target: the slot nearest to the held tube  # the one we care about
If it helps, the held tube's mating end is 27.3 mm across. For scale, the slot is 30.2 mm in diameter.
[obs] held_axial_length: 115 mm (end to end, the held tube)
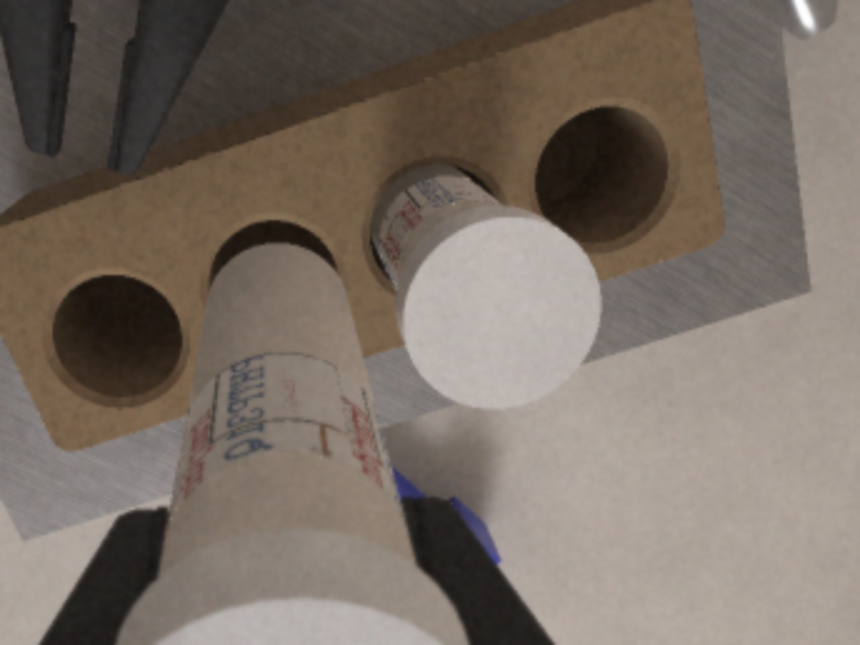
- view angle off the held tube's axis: 18.8°
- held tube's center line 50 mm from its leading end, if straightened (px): [282, 413]

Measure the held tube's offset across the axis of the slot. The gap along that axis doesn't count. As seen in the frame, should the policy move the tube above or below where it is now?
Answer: Below

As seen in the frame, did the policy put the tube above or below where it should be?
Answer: Above
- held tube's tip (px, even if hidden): [277, 311]
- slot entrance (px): [274, 287]
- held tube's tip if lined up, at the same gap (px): [276, 337]
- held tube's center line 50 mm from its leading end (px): [282, 424]
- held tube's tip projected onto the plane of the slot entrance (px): [275, 265]

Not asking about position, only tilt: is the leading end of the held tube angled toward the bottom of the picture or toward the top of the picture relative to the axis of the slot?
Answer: up

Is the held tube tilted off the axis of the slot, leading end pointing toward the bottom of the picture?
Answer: no

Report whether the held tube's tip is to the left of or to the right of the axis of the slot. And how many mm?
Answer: right, 0.3 mm
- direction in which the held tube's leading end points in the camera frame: [-0.05, -0.43, 0.90]
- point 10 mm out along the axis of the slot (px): [274, 300]
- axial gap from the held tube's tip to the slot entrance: 36.3 mm

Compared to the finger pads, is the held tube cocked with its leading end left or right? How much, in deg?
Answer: 0.0°
